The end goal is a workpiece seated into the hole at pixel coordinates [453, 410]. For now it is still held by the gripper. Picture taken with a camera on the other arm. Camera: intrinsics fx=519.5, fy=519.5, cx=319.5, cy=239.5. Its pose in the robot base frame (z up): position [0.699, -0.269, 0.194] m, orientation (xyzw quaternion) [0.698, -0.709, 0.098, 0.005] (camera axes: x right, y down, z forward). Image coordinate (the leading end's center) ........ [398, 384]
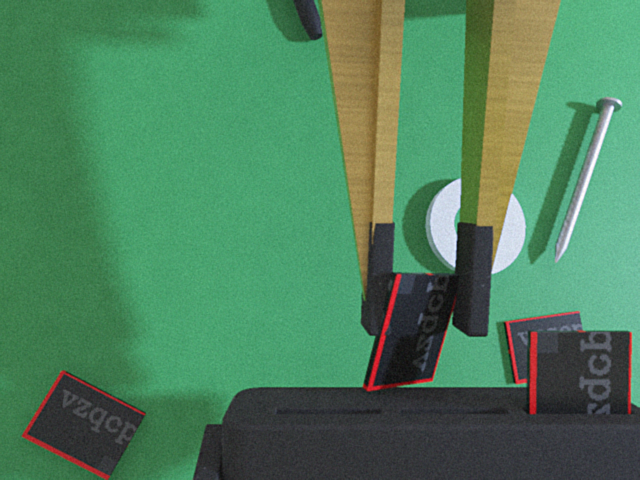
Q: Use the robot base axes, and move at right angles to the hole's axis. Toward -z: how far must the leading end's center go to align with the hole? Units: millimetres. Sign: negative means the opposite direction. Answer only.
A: -17.5

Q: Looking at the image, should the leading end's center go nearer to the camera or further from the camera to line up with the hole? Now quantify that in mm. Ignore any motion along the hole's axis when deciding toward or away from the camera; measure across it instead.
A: nearer, 13.9 mm

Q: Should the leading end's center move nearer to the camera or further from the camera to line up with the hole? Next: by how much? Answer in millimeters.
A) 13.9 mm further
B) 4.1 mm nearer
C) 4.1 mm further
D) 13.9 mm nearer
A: D

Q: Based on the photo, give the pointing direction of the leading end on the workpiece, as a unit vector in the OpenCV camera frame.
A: [-0.21, 0.95, 0.22]

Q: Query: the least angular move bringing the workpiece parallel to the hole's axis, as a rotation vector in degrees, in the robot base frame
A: [-2, 12, 10]

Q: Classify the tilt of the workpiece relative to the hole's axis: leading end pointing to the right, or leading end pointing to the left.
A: left

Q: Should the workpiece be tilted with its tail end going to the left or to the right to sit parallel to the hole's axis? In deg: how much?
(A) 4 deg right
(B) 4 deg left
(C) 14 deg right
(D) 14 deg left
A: D

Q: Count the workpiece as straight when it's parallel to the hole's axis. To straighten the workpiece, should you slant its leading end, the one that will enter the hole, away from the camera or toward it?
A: toward

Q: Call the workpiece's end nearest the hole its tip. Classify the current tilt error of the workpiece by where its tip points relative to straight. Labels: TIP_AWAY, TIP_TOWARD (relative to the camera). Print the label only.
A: TIP_AWAY

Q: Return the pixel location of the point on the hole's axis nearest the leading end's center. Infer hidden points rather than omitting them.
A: [453, 405]

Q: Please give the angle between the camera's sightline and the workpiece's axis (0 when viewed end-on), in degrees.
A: 65 deg

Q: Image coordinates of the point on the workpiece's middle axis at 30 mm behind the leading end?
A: [426, 281]

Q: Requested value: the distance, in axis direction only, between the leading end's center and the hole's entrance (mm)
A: 1.2 mm

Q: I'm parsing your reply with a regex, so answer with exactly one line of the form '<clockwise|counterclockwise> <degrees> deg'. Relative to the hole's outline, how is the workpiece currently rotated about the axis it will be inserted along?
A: counterclockwise 34 deg

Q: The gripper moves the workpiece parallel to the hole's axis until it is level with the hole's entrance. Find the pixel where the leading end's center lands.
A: [398, 388]

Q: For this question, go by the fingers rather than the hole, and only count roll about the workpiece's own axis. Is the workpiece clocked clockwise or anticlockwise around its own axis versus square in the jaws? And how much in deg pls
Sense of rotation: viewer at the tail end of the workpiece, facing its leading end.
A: anticlockwise, 28 deg
